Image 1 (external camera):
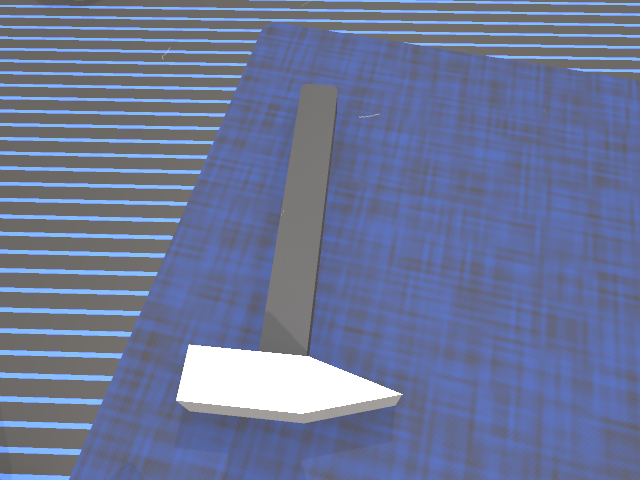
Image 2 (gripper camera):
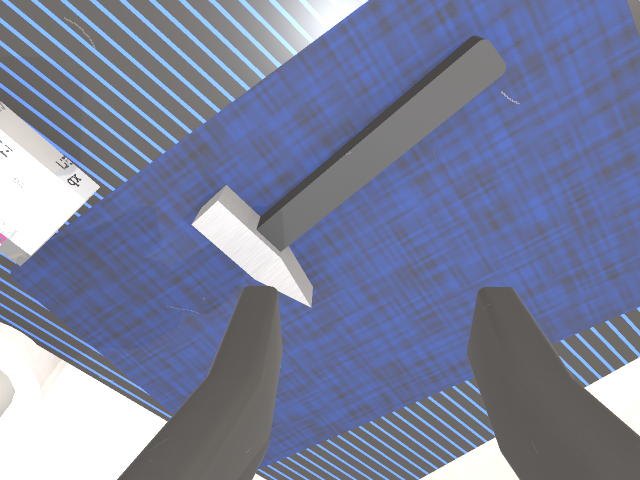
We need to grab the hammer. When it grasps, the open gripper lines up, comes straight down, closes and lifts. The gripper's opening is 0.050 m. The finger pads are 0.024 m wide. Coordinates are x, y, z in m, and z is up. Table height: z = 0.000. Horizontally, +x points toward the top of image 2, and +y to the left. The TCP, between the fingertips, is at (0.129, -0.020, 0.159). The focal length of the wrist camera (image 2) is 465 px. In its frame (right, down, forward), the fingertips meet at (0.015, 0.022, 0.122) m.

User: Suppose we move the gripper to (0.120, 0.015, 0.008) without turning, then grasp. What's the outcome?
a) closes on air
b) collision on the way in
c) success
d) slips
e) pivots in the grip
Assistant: b

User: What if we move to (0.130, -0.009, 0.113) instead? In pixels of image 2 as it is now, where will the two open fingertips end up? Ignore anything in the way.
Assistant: (263, 235) and (407, 235)

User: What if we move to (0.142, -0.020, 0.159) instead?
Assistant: (278, 282) and (480, 283)
